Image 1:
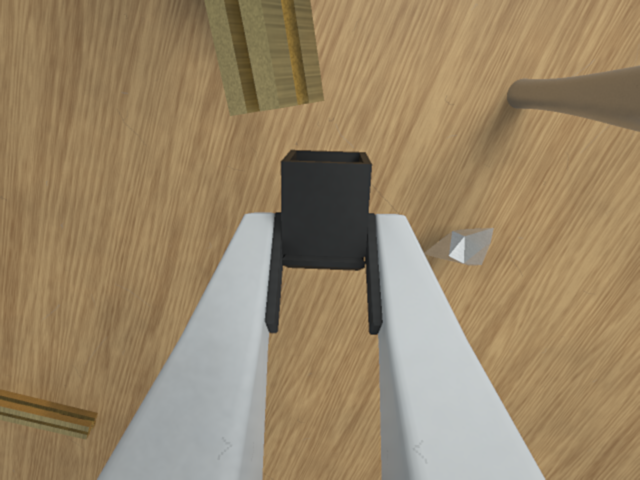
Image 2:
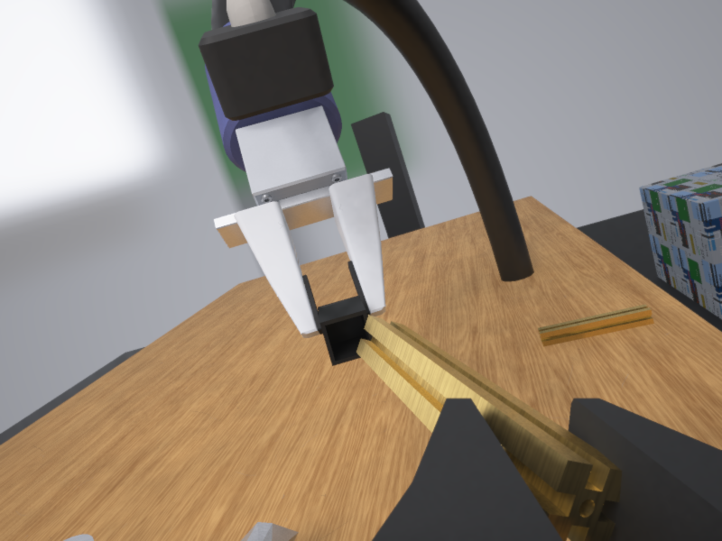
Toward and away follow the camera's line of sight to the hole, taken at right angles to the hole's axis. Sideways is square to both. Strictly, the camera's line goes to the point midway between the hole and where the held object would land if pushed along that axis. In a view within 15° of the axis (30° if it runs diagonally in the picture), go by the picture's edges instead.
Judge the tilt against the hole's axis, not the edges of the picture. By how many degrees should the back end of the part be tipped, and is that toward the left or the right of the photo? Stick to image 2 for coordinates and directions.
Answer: 10°, toward the left.
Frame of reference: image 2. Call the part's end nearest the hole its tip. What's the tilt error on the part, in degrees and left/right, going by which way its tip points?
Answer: 10° left
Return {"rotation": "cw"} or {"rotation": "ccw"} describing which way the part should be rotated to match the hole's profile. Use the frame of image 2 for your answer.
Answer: {"rotation": "ccw"}
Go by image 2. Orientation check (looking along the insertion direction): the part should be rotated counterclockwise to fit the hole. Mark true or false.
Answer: True
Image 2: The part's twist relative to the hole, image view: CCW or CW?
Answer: CW
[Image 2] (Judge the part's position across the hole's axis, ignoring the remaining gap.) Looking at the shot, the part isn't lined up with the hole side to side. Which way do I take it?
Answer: Left
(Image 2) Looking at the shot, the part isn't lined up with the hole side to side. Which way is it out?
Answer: Right
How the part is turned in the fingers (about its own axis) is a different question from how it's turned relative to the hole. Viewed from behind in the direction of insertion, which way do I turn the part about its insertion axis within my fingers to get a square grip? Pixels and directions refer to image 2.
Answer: Anticlockwise
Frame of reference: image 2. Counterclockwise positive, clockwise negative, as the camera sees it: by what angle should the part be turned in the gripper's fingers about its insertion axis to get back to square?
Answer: 20°
